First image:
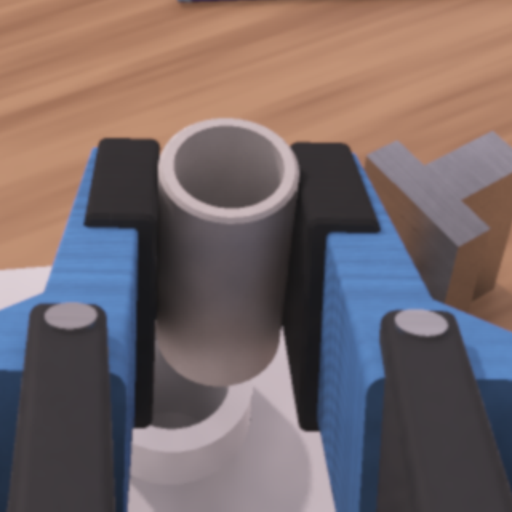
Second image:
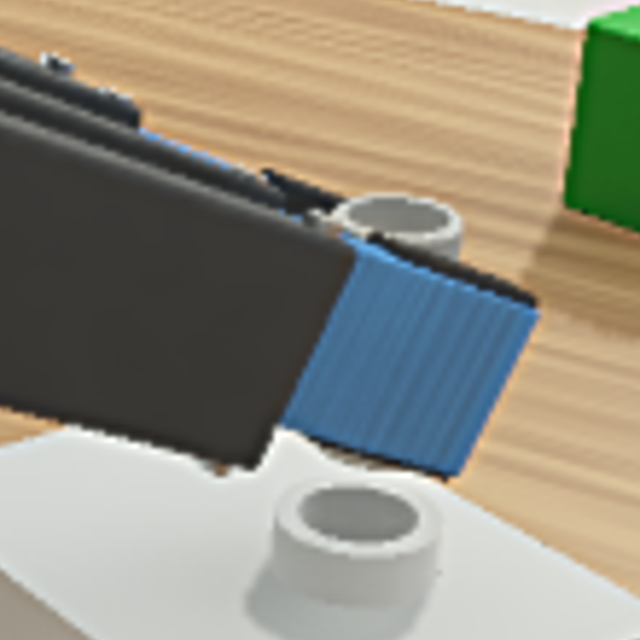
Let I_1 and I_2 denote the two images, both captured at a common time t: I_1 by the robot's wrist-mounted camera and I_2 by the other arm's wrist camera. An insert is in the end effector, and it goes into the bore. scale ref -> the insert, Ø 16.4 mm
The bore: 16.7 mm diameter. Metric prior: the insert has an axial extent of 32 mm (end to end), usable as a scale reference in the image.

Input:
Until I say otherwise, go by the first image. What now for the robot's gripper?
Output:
Move the insert 6.0 mm left and 2.6 mm away from the camera. Then guide it straight in.
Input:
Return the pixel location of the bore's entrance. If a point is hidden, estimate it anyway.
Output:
(171, 374)
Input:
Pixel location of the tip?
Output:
(218, 330)
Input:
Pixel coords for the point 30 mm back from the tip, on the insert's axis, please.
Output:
(228, 174)
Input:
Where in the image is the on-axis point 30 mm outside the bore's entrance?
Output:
(176, 234)
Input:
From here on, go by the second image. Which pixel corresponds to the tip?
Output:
(375, 442)
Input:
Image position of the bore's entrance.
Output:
(358, 514)
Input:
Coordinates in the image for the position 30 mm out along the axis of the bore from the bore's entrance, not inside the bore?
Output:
(378, 312)
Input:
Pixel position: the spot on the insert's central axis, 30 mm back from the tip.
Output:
(396, 227)
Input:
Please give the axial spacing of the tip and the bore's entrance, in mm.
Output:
14.2 mm
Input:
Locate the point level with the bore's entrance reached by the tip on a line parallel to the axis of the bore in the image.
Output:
(366, 537)
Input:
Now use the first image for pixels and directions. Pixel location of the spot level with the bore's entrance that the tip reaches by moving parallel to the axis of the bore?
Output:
(213, 393)
